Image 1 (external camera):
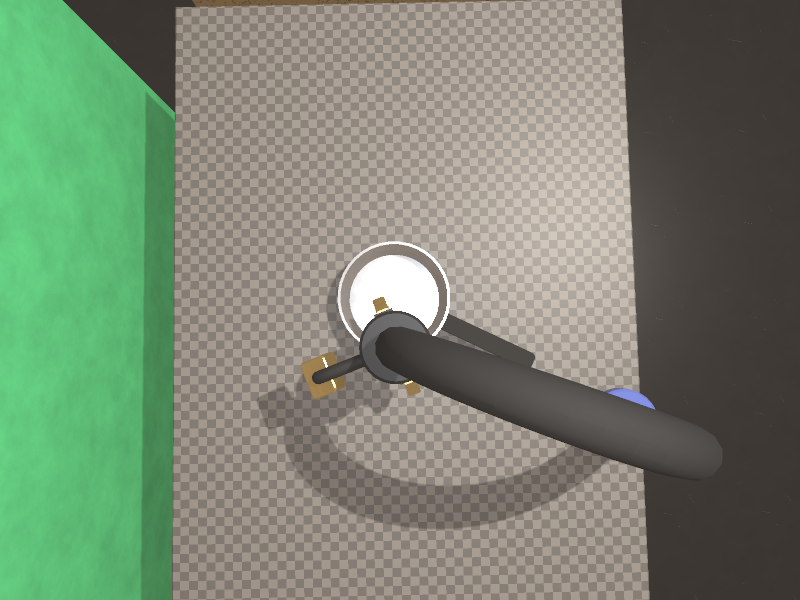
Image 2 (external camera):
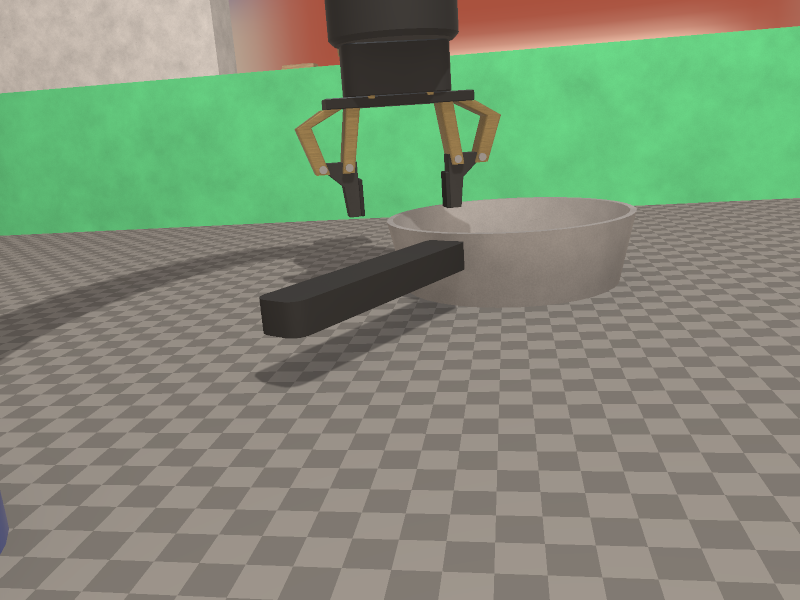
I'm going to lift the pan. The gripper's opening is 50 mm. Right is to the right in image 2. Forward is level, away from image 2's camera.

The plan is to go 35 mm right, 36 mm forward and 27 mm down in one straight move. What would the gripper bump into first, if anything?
The pan
